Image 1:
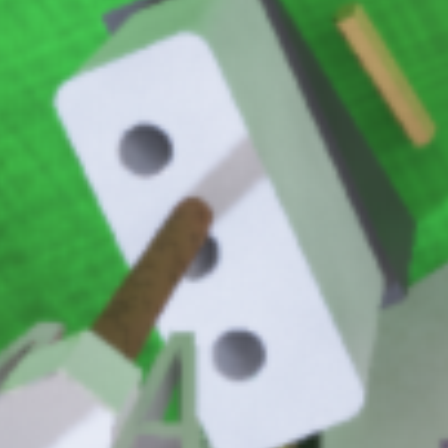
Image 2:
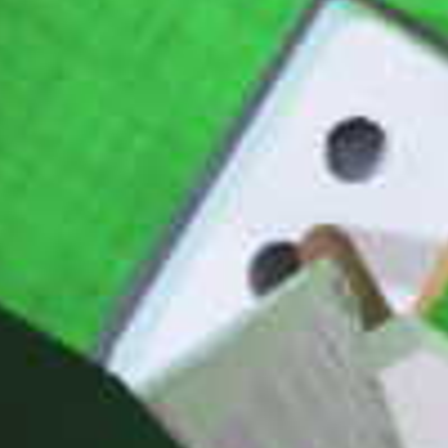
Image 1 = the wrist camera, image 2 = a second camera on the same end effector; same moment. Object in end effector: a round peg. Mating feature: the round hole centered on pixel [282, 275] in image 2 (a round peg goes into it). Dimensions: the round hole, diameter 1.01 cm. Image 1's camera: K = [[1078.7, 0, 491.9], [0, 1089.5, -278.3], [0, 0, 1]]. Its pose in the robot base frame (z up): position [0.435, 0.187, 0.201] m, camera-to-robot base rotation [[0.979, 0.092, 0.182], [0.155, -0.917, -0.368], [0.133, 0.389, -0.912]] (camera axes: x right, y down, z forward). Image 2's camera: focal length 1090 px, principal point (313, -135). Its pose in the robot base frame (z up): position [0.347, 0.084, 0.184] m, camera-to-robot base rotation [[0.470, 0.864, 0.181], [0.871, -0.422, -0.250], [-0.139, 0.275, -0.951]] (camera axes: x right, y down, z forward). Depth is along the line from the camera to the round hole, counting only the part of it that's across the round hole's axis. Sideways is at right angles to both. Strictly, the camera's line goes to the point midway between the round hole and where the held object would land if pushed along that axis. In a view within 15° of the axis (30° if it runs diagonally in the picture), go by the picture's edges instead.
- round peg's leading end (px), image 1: (191, 219)
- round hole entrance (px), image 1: (192, 253)
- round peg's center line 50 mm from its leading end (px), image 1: (90, 378)
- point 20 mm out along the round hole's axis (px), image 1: (158, 321)
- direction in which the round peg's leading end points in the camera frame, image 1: [0.00, 0.02, 1.00]
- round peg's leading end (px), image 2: (325, 251)
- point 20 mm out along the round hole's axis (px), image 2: (285, 330)
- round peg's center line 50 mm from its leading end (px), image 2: (393, 389)
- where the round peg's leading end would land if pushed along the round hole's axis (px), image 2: (325, 248)
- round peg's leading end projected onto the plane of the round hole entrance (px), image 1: (193, 215)

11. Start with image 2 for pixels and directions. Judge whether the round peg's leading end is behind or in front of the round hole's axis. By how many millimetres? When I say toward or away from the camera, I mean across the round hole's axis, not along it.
in front, 3 mm

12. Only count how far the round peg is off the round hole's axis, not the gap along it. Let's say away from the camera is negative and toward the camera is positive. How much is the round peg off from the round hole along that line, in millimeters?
+3 mm

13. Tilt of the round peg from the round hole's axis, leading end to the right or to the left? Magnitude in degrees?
left, 5°

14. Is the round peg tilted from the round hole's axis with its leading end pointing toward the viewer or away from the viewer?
away

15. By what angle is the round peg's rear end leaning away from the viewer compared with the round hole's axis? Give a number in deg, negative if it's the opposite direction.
-2

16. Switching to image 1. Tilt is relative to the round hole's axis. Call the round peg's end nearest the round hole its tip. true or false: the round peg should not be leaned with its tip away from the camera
true

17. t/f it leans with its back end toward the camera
true
